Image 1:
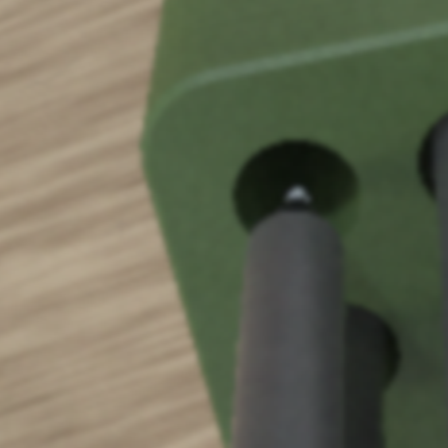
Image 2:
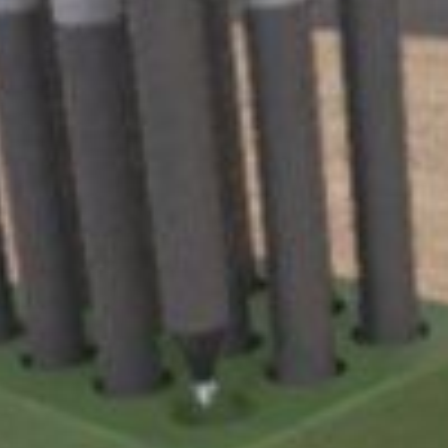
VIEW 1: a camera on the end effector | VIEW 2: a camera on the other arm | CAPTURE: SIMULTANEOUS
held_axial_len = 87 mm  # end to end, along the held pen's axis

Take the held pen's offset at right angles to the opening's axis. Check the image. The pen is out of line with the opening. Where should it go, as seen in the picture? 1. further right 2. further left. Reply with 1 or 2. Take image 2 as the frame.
1

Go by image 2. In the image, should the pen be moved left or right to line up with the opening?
Right

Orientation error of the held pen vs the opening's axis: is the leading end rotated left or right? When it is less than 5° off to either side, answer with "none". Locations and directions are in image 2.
none

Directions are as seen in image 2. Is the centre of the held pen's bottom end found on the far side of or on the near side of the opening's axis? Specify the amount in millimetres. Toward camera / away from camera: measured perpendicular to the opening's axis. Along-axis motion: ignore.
near side, 0.4 mm

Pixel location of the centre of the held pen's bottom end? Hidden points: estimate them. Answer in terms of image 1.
[298, 193]

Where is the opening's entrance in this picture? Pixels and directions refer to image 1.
[297, 197]

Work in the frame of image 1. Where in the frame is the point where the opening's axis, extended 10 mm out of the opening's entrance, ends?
[294, 258]

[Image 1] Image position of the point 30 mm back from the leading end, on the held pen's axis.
[289, 396]

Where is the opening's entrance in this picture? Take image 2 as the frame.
[214, 410]

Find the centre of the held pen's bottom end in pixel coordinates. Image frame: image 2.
[206, 402]

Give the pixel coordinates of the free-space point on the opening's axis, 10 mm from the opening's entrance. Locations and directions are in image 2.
[206, 329]

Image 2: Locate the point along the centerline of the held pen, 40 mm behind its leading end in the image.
[169, 60]

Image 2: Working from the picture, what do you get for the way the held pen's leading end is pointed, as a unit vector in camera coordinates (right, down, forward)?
[0.09, 0.91, 0.41]

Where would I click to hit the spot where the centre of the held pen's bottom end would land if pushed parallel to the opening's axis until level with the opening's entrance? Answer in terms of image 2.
[207, 412]

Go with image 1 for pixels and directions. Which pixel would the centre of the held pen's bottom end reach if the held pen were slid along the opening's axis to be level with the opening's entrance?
[298, 186]
